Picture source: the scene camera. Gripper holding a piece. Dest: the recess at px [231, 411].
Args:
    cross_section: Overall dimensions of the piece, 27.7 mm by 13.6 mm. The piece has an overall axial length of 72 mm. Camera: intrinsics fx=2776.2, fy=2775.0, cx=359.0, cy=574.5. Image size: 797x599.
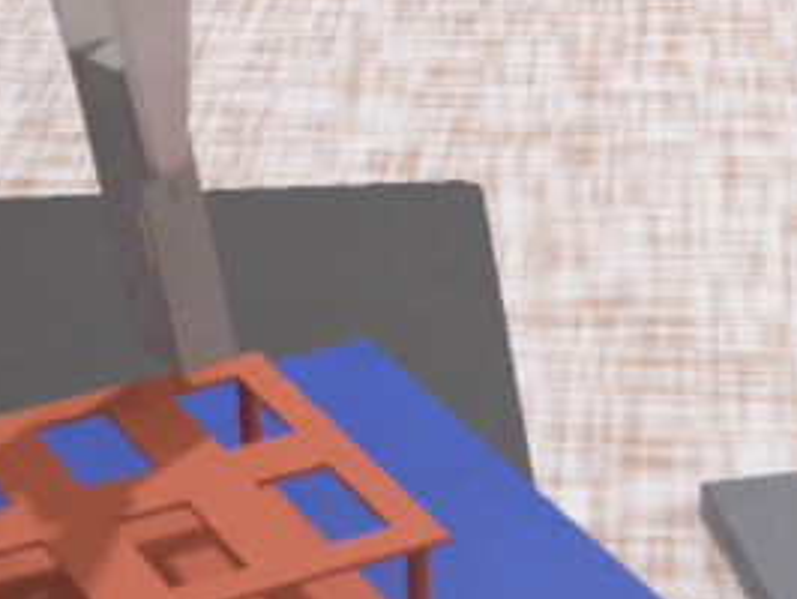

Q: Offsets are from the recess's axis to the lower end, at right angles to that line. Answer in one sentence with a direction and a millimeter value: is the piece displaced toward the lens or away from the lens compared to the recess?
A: It is displaced 11.7 mm away from the lens.
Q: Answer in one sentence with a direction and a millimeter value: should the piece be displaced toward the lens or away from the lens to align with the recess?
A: It should be displaced 11.7 mm toward the lens.
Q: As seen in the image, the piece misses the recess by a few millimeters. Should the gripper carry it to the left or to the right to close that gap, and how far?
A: To the right, 9.5 mm
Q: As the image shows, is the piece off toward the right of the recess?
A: No
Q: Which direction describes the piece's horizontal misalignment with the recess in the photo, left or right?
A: Left
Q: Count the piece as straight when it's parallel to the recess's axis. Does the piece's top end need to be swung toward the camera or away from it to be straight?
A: The top end needs to be swung toward the camera.
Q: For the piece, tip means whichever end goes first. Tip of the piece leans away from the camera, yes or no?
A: No
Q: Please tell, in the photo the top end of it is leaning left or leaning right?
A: left
